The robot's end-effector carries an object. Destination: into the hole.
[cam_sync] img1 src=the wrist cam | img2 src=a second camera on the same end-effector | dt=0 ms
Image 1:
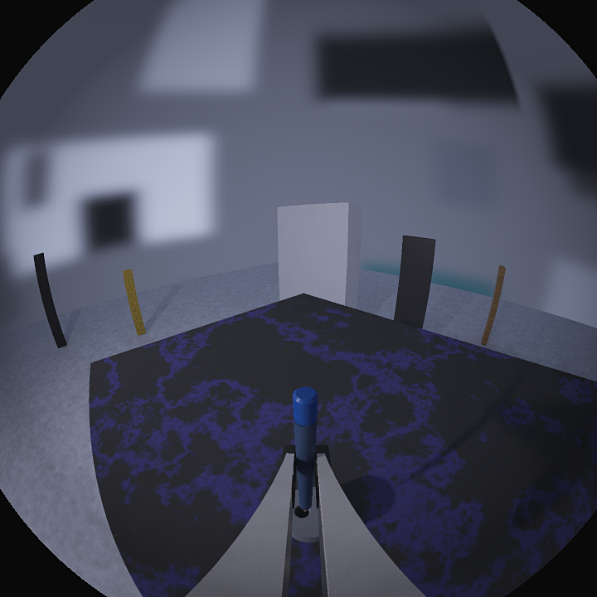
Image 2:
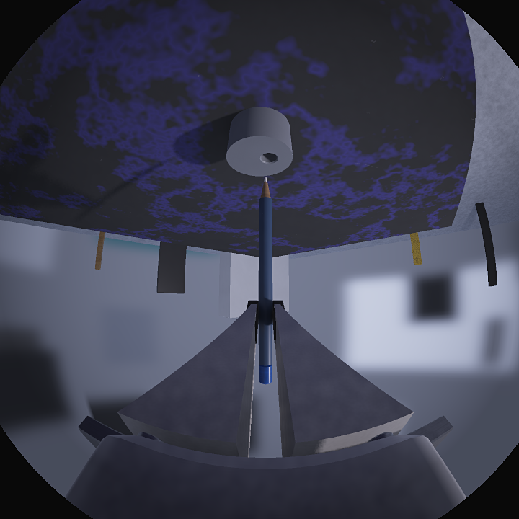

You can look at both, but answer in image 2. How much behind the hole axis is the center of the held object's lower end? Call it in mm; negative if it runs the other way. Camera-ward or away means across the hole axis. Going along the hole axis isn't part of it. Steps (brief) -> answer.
Image 2: leading end at (265, 176), hole at (269, 158)
Image 1: leading end at (305, 511), hole at (302, 511)
Let g be the gap along the axis, d the offset away from image 2's camera, and s the offset to the right in image 2
s ≈ -2.7 mm
In image 2 it looks 13.1 mm out along the axis: 0.78 g + 0.62 d + 0.01 s = 13.1
In image 1 it looks 0.0 mm out along the axis: 0.28 g + 0.96 d + 0.03 s = 0.0
Solving: g = 21.8 mm, d = -6.3 mm
Final answer: -6.3
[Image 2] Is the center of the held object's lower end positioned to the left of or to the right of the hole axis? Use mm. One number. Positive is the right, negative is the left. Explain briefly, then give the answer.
Leading end at (265, 176), hole at (269, 158)
Gap along the axis ≈ 21.9 mm
Pushed straight in, it lands at (265, 153)
Its miss has a component of 3.5 px to the left
Scale that way ≈ 1.31 px/mm
Offset = 3.5 / 1.31 = 2.7 mm
Final answer: -2.7
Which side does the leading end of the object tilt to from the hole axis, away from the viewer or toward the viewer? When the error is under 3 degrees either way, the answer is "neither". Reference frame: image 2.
neither
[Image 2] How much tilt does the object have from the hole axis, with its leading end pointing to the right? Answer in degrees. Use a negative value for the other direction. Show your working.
Leading end at (265, 176)
50 mm back along its center line: (265, 246)
If it were straight, that would be at (265, 246)
The difference has a component of 0.0 px to the left
At about 1.63 px/mm, that's 0.0 / 1.63 = 0.0 mm
Its tail end leans asin(0.0 / 50) = 0° that way
Final answer: 0
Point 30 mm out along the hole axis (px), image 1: (301, 501)
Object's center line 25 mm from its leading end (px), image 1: (305, 502)
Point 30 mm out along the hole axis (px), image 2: (269, 191)
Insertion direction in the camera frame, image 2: [0.00, -0.98, 0.18]
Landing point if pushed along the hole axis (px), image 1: (305, 517)
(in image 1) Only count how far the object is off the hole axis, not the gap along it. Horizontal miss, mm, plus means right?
2.6 mm
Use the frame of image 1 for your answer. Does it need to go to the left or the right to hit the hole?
left
